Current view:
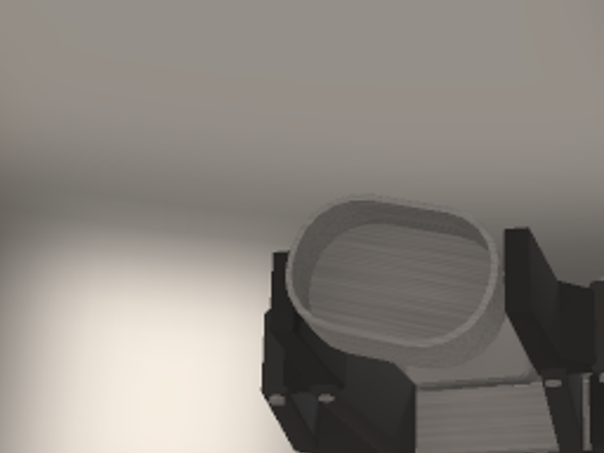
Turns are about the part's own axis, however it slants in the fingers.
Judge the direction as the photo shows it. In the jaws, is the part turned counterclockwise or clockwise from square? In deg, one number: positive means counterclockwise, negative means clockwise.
-16
